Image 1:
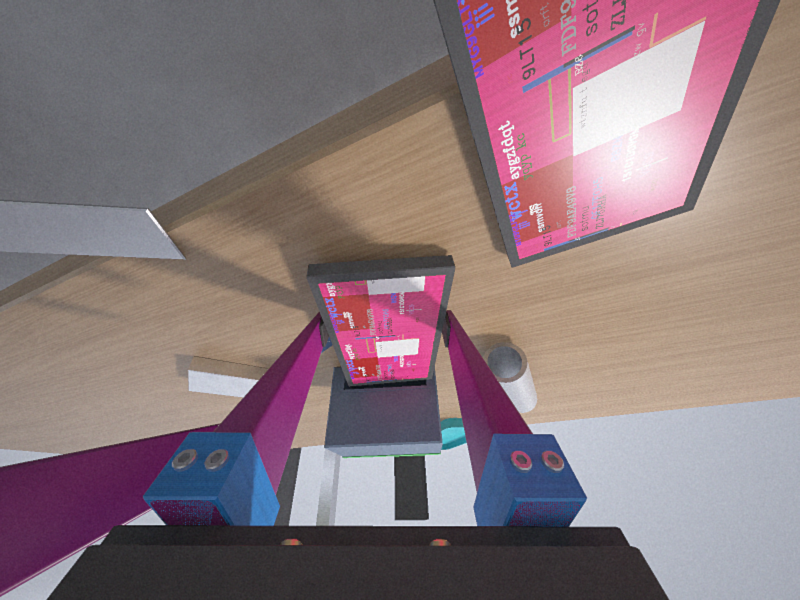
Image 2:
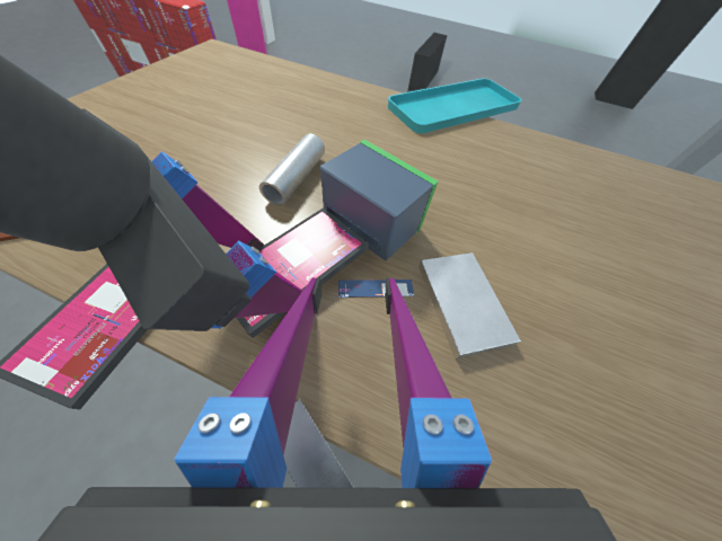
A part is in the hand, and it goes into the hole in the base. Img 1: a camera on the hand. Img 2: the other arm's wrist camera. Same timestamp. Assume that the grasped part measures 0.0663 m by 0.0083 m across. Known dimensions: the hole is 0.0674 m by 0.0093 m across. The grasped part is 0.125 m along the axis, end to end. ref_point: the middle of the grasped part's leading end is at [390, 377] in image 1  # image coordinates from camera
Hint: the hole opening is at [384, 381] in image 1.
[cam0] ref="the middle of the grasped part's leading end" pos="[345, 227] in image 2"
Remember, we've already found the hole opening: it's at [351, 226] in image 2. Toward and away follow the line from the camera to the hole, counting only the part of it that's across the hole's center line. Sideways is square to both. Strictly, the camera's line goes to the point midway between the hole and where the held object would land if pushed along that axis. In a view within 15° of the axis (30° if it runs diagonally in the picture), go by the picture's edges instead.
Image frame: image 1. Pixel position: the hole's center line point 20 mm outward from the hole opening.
[381, 372]

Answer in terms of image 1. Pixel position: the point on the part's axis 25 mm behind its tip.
[389, 364]

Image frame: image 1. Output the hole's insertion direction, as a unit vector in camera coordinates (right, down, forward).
[0.09, 0.58, 0.81]

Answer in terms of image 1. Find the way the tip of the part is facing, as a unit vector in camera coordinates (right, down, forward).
[0.00, 0.63, 0.78]

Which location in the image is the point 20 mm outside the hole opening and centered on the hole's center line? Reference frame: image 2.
[336, 238]

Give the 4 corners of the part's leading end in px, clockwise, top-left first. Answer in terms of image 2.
[323, 208], [368, 243], [368, 248], [324, 213]

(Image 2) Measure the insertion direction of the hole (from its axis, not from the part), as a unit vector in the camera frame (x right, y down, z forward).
[0.65, -0.60, 0.46]

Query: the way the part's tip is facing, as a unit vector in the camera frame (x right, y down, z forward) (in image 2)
[0.72, -0.58, 0.39]

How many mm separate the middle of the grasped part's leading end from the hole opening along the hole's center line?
3.3 mm

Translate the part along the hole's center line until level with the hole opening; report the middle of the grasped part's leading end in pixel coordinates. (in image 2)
[347, 225]

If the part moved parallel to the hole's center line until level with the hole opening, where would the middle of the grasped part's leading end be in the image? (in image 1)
[390, 379]

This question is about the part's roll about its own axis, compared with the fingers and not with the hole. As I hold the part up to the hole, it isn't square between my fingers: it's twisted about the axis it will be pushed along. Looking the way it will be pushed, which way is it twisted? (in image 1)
Counterclockwise

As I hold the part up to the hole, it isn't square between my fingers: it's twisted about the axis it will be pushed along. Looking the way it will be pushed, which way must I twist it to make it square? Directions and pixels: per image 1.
Clockwise

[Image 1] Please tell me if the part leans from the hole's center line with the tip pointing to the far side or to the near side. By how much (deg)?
1° to the near side

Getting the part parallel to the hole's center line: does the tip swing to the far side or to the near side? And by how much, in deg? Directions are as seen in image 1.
1° to the far side

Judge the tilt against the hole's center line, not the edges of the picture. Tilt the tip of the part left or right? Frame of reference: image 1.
Right

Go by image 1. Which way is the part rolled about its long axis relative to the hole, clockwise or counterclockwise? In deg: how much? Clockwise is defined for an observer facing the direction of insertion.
4° counterclockwise

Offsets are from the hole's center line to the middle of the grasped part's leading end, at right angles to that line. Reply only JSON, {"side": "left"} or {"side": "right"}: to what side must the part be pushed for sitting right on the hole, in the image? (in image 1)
{"side": "left"}

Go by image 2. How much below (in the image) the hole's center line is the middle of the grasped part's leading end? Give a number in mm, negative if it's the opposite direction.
-3.2

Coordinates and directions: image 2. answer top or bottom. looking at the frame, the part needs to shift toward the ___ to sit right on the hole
bottom

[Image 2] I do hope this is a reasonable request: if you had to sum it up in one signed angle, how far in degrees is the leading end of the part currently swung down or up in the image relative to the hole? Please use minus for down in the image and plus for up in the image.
-2°

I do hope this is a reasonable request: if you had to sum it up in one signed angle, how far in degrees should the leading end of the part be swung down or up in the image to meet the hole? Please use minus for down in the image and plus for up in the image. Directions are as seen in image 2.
+2°

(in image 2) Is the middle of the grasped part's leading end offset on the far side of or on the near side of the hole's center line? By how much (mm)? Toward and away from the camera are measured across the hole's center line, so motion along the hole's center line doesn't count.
4.1 mm to the far side
